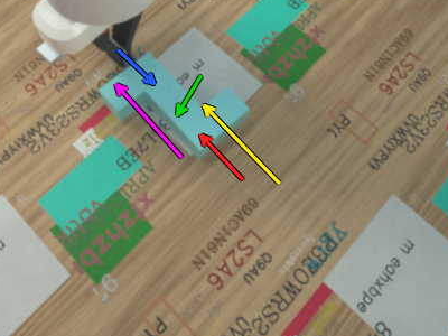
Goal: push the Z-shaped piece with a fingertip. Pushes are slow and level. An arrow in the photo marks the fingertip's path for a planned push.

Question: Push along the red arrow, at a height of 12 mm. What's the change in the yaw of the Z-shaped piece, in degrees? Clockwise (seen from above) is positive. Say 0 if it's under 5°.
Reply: 0
